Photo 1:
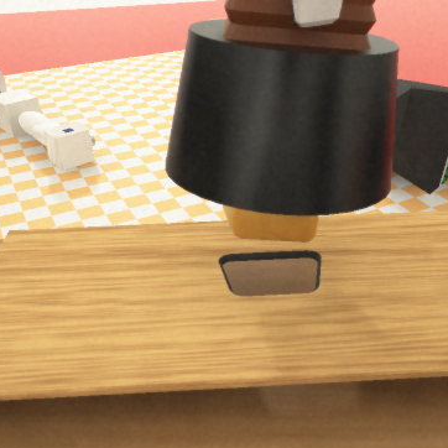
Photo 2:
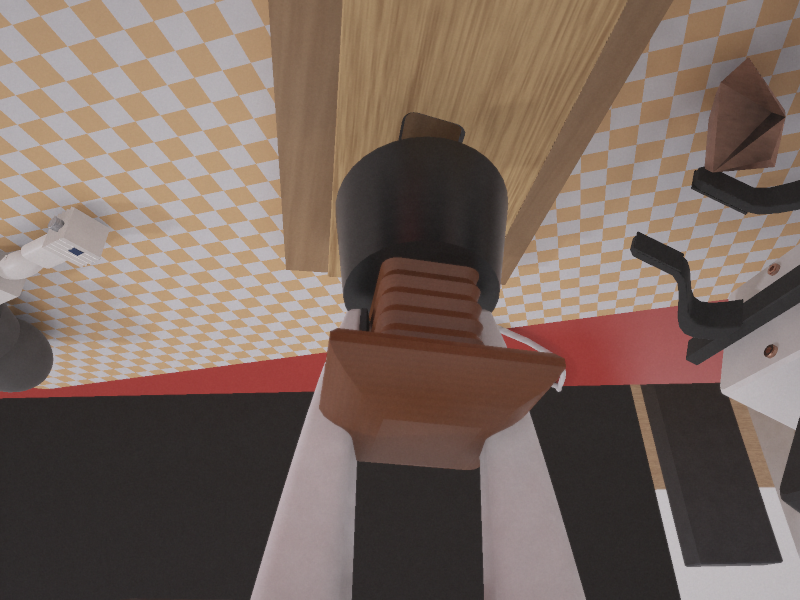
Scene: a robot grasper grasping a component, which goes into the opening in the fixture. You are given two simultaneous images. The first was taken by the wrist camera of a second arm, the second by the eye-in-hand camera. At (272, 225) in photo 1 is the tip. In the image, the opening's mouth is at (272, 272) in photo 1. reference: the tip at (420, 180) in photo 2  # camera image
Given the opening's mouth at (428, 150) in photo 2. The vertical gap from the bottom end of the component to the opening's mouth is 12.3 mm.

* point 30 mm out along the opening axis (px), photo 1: (273, 161)
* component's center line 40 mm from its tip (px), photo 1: (292, 48)
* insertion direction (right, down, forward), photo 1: [0.02, 0.79, 0.62]
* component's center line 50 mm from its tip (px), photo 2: (420, 324)
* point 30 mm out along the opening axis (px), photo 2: (432, 230)
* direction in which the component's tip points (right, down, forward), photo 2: [0.02, -0.80, 0.59]
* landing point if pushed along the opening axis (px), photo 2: (419, 149)
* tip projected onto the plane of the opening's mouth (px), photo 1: (271, 266)

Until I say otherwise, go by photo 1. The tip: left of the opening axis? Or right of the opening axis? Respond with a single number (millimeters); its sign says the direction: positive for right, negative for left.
-0.1

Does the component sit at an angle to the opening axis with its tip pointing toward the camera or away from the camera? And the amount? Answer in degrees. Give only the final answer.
toward, 3 deg

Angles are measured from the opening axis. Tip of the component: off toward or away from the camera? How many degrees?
Toward, 3°

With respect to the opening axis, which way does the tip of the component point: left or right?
left

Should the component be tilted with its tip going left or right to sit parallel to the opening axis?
right

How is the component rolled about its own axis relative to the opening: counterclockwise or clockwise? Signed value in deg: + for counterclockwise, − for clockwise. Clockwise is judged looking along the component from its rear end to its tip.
-2

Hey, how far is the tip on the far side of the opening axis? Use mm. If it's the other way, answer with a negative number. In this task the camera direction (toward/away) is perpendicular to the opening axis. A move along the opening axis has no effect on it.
2.7
